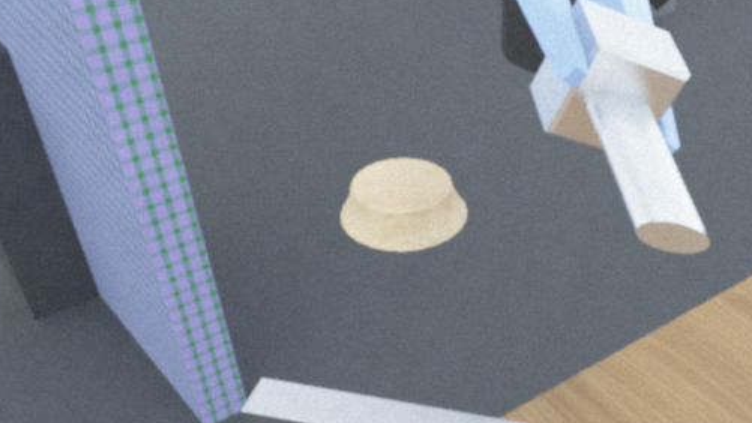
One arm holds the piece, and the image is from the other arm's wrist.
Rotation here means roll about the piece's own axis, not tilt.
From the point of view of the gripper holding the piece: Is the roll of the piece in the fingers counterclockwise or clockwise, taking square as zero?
Clockwise

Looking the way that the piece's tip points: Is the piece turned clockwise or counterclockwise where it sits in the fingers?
Clockwise
